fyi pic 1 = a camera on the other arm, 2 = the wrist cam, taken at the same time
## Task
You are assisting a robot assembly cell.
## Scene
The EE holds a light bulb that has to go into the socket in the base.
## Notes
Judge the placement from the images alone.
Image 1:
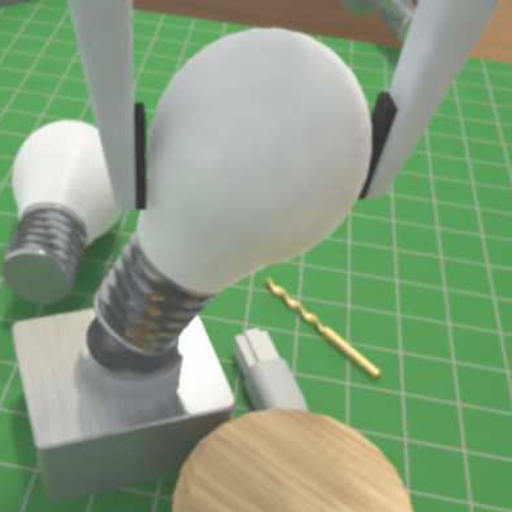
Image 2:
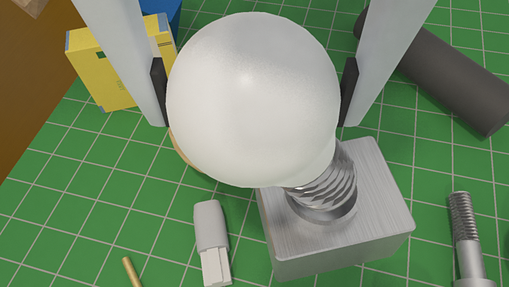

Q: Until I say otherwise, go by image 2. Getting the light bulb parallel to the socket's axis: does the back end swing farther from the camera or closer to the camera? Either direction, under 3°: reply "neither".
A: Farther
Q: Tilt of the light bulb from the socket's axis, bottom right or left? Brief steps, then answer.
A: Bottom at [324, 180]
50 mm back along its center line: [261, 111]
If it were straight, that would be at [344, 92]
The difference has a component of 76.9 px left
At about 3.68 px/mm, that's 76.9 / 3.68 = 20.9 mm
Its back end leans asin(20.9 / 50) = 25° that way, so its bottom points right
Answer: Right
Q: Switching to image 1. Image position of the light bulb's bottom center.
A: [134, 320]
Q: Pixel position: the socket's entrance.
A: [133, 337]
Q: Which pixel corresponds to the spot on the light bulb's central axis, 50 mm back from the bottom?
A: [242, 173]
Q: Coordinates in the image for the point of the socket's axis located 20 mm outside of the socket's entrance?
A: [135, 286]
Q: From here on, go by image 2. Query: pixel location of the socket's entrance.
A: [323, 188]
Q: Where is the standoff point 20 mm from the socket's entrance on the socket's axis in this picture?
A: [328, 162]
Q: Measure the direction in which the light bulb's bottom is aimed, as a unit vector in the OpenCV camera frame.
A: [0.49, 0.46, 0.74]
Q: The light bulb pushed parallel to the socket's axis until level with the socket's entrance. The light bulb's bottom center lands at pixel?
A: [322, 189]
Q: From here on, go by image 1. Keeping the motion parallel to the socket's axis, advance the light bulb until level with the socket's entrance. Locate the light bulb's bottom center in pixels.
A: [133, 337]
